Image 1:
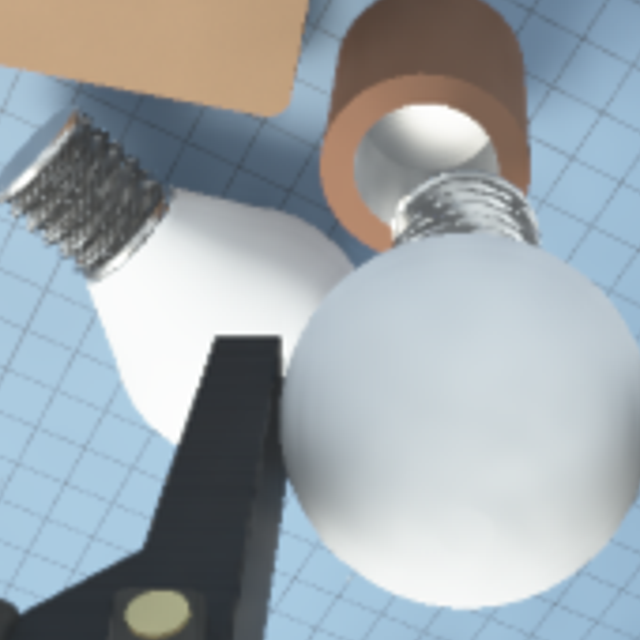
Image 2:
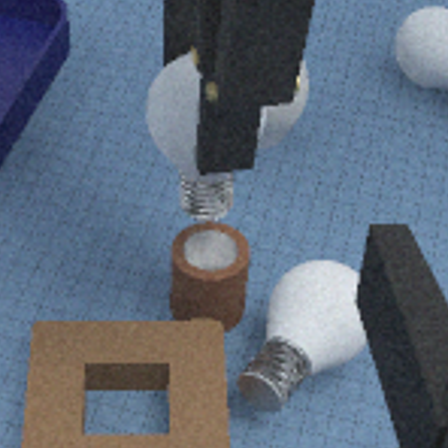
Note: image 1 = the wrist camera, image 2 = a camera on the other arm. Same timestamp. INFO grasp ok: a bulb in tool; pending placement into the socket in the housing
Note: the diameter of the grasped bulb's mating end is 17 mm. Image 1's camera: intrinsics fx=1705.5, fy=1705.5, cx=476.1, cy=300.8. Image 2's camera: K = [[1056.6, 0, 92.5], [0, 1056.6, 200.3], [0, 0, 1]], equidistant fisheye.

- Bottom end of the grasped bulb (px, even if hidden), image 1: [466, 232]
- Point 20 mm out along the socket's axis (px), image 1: [421, 253]
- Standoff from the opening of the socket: 16.5 mm
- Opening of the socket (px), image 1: [425, 171]
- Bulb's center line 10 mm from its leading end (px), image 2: [206, 180]
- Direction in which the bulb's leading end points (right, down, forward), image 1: [0.00, -0.50, 0.87]
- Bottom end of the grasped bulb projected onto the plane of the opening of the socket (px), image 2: [204, 239]
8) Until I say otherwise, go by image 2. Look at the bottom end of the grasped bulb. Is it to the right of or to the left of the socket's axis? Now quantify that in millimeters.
2.1 mm left
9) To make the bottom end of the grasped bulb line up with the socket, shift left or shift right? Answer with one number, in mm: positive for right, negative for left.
2.1
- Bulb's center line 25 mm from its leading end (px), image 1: [466, 347]
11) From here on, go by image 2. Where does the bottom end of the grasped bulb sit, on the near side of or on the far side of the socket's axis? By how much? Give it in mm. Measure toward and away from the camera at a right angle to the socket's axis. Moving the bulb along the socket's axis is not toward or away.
4.6 mm to the far side
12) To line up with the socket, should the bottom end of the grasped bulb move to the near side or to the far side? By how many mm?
4.6 mm to the near side
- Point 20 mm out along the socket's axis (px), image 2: [213, 206]
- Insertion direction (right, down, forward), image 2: [0.04, 0.71, 0.70]
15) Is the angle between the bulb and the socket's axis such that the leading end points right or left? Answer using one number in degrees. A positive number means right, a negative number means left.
2
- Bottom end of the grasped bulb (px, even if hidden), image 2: [206, 203]
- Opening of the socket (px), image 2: [210, 250]
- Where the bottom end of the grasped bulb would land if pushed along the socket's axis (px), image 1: [466, 166]
